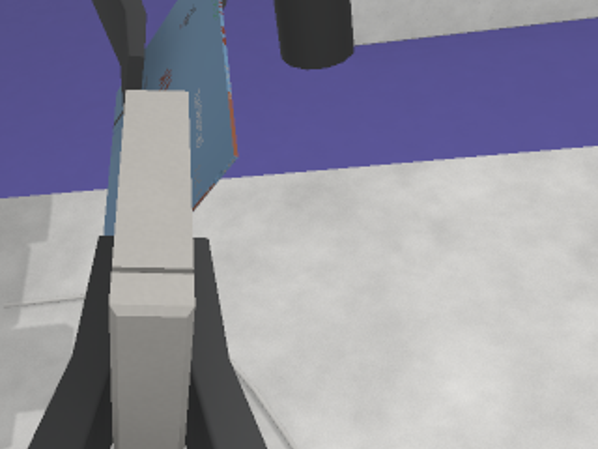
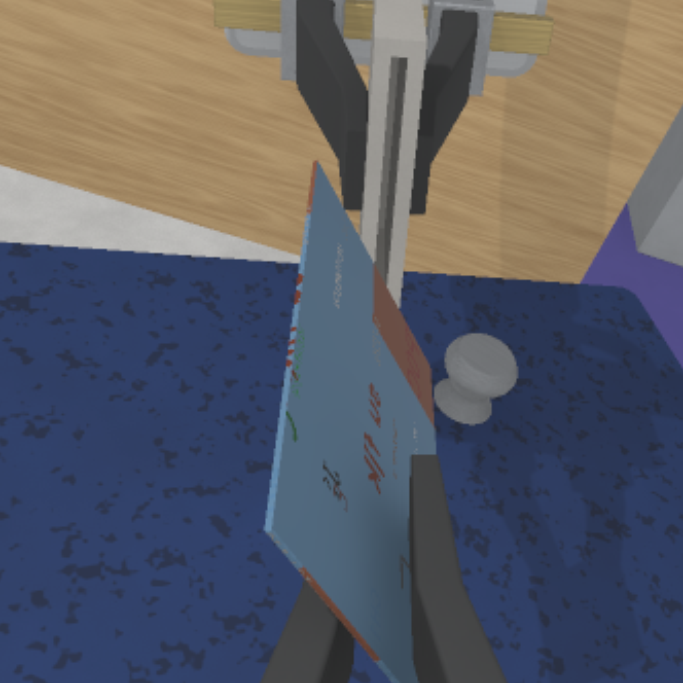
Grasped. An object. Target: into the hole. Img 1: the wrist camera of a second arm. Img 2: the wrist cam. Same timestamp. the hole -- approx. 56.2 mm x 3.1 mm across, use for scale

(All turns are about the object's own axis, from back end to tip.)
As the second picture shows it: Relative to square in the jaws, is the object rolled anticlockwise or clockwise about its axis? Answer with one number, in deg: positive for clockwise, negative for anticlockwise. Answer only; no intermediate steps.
-24
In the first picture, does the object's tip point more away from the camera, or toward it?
Toward
